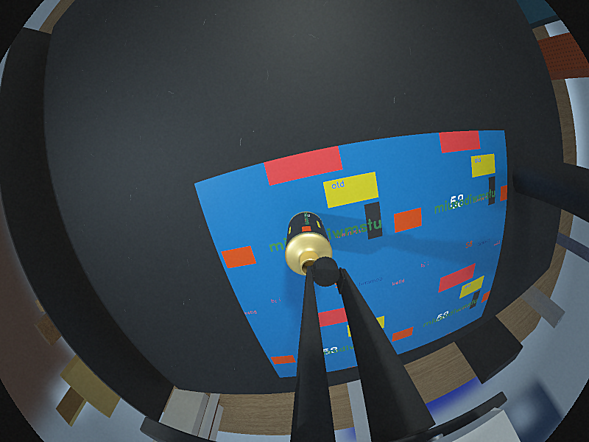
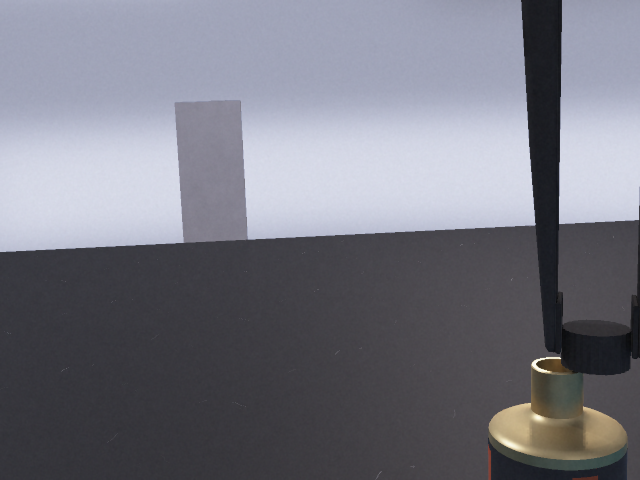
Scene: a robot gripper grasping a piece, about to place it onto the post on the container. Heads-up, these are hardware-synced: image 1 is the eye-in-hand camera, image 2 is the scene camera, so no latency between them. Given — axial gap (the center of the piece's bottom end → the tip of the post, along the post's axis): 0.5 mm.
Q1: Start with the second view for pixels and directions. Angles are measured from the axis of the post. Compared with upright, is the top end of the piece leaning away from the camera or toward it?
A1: away
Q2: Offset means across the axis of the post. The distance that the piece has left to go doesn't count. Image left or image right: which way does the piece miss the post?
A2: Image right
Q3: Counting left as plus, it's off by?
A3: -10.5 mm
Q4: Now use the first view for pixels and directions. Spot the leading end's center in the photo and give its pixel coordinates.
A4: (324, 268)
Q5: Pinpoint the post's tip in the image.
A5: (310, 268)
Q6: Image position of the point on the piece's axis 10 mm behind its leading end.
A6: (326, 274)
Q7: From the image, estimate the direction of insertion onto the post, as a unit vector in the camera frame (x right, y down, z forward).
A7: [0.01, -0.30, 0.95]
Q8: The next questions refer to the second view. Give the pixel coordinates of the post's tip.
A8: (557, 365)
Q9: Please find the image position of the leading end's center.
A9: (595, 365)
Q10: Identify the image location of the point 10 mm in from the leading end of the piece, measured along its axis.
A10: (596, 331)
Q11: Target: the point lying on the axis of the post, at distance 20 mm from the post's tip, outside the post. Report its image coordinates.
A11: (558, 298)
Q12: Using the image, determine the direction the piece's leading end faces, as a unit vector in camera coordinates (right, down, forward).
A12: [0.02, 0.99, 0.13]
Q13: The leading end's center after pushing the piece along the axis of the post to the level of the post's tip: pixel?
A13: (595, 366)
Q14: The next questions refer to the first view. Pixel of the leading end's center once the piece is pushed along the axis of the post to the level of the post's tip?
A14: (324, 267)
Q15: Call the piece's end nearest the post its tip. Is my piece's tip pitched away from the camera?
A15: Yes.
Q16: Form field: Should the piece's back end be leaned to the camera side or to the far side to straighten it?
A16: The back end should be leaned 2° to the far side.
